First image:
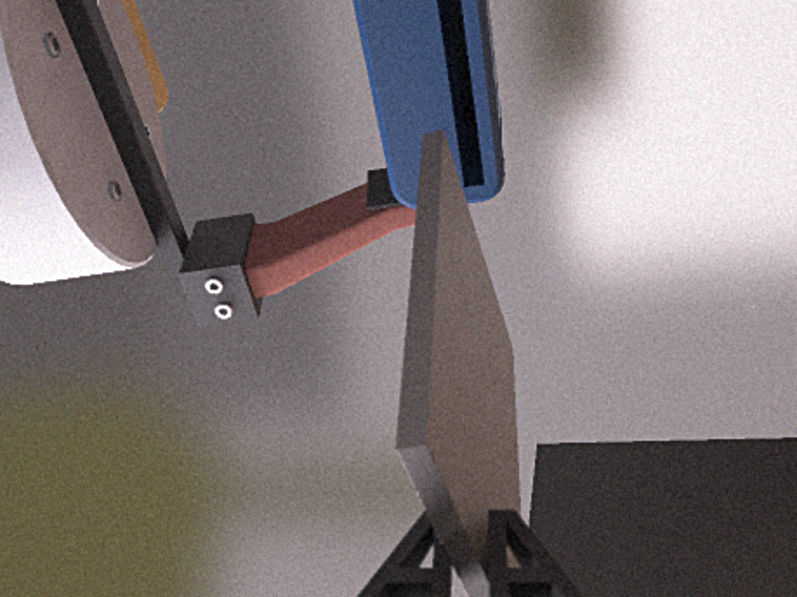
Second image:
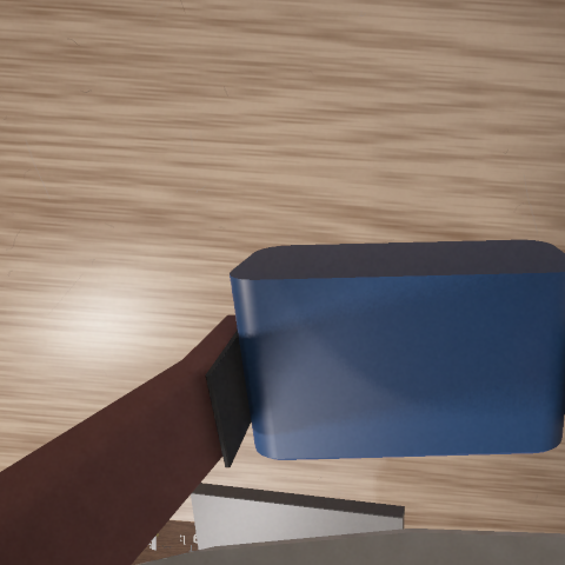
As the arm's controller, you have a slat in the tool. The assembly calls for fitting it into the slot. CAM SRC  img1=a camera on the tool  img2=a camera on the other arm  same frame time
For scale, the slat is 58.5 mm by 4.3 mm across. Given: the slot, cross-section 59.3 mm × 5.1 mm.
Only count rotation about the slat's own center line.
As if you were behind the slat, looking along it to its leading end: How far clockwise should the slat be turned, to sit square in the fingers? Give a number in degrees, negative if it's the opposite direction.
16
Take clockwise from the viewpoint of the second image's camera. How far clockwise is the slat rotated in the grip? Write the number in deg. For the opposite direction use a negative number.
16
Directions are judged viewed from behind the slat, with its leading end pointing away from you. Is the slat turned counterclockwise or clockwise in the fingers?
Counterclockwise
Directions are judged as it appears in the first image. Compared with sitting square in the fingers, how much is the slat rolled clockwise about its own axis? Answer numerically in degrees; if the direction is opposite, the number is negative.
-16
